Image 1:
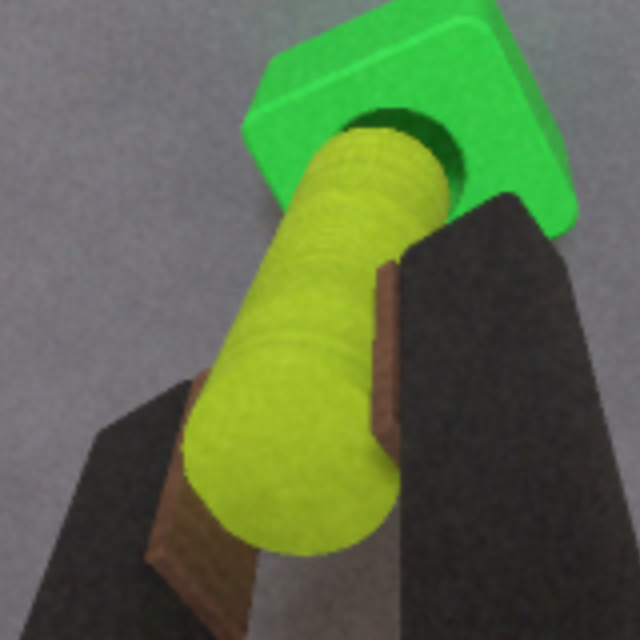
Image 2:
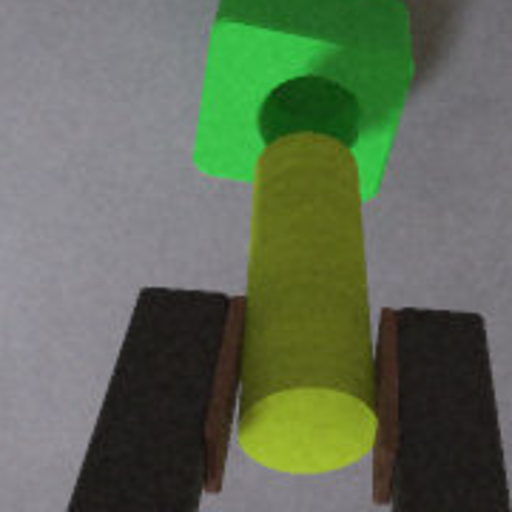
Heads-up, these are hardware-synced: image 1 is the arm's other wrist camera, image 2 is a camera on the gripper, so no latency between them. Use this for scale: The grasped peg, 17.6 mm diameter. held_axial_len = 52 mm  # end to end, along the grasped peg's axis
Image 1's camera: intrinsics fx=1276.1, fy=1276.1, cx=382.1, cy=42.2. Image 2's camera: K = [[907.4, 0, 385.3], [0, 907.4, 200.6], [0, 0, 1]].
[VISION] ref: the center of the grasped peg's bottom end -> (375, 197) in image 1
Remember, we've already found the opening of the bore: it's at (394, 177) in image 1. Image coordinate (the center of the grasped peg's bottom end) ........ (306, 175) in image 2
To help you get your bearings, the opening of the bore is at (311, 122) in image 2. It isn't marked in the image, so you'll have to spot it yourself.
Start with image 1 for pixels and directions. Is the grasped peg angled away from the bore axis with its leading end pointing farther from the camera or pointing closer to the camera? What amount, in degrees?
farther, 1°
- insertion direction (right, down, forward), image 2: [-0.03, -0.59, 0.81]
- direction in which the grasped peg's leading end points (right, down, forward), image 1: [0.12, -0.29, 0.95]
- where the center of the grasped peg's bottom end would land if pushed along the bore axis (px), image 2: (309, 137)
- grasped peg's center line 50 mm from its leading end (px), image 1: (295, 446)
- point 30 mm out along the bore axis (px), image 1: (381, 294)
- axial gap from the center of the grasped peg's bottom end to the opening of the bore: 12 mm
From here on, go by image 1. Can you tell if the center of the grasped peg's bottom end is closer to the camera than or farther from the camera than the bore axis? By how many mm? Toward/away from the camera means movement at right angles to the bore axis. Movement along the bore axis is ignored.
closer, 3 mm
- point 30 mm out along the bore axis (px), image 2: (303, 227)
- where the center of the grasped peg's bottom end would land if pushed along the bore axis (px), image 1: (380, 157)
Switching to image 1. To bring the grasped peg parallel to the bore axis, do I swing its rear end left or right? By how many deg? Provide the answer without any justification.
right, 4°
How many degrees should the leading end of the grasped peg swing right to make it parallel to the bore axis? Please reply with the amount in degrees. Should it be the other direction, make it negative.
-4
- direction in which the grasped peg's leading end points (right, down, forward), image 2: [-0.07, -0.64, 0.77]
